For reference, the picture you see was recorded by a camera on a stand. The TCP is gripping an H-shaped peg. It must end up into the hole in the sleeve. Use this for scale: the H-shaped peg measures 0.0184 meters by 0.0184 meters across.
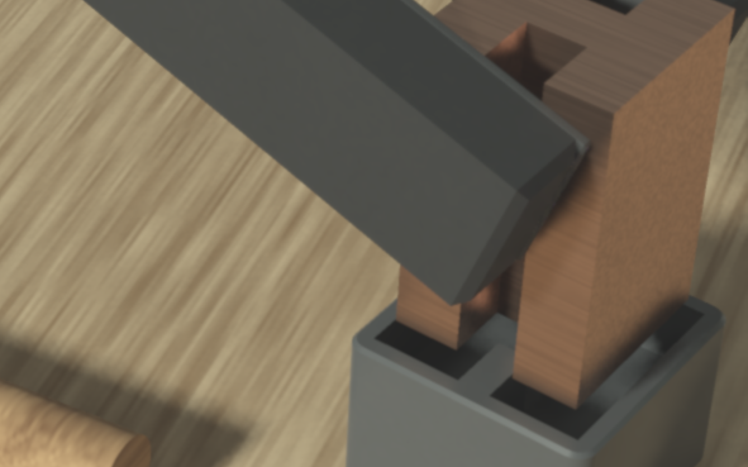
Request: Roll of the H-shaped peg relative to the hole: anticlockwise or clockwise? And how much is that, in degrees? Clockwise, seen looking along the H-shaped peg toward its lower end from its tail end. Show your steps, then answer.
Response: Across its lower end, its midline runs from [455, 267] to [633, 353]
Matched to the hole, that would run from [455, 267] to [633, 353]
So it's rolled about 0°
Answer: 0°

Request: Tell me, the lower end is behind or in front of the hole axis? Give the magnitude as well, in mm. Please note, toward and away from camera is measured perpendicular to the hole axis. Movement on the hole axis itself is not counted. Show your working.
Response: Lower end at [542, 309], hole at [539, 326]
Gap along the axis ≈ 1.9 mm
Pushed straight in, it lands at [540, 326]
Its miss has a component of 0.4 px toward the viewer
Scale that way ≈ 7.31 px/mm
Offset = 0.4 / 7.31 = 0.1 mm
Answer: in front, 0.1 mm

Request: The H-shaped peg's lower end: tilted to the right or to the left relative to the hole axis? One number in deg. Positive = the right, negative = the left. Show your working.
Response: Lower end at [542, 309]
30 mm back along its center line: [575, 24]
If it were straight, that would be at [573, 23]
The difference has a component of 1.6 px to the right
At about 12.58 px/mm, that's 1.6 / 12.58 = 0.1 mm
Its tail end leans asin(0.1 / 30) = 0° that way
Answer: 0

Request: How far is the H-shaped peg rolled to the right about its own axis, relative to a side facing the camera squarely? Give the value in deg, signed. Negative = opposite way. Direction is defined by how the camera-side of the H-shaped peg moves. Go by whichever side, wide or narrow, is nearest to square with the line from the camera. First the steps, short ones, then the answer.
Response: Across its lower end, its midline runs from [455, 267] to [633, 353]
Square to the camera, that would run from [437, 297] to [648, 321]
So it's rolled about 29° to the left
Answer: -29
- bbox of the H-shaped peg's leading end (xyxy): [397, 226, 686, 399]
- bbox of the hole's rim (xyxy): [376, 232, 702, 428]
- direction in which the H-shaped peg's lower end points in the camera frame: [0.00, 0.78, 0.63]
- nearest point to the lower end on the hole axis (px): [541, 309]
